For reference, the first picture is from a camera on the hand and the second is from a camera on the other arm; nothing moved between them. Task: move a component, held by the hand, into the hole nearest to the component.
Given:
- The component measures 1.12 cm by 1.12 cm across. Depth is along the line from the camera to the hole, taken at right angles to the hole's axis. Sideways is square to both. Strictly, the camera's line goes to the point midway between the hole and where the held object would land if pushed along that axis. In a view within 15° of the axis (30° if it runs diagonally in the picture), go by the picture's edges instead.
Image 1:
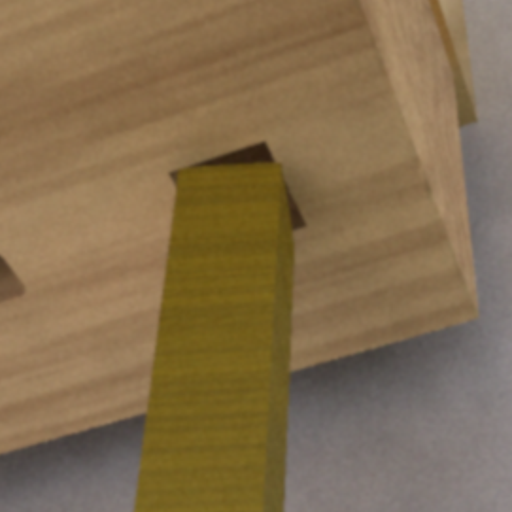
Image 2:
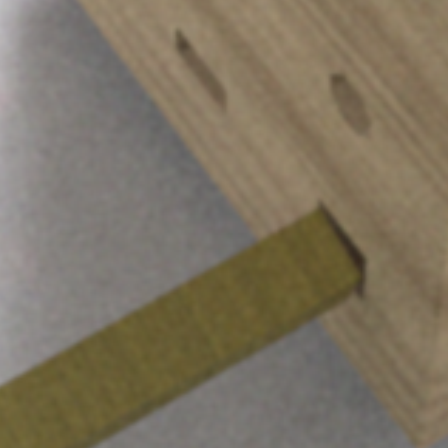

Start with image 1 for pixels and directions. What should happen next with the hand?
Turn the component 16° counterclockwise, as seen from its tail end. Then guide it straight in.

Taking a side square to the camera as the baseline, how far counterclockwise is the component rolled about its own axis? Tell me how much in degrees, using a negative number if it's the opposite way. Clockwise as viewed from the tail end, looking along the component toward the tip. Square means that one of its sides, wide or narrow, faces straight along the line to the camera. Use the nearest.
14
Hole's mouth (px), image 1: [239, 200]
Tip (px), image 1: [238, 208]
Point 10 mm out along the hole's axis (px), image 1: [235, 256]
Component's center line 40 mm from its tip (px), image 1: [216, 476]
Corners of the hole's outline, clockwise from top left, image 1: [167, 172], [265, 140], [307, 226], [215, 255]
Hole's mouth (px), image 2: [340, 249]
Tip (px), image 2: [332, 254]
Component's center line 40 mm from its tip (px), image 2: [80, 398]
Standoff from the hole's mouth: 0.001 m
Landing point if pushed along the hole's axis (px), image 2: [340, 250]
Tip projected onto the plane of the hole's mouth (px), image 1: [239, 201]

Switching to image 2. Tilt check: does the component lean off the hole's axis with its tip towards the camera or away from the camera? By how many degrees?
Towards, 1°
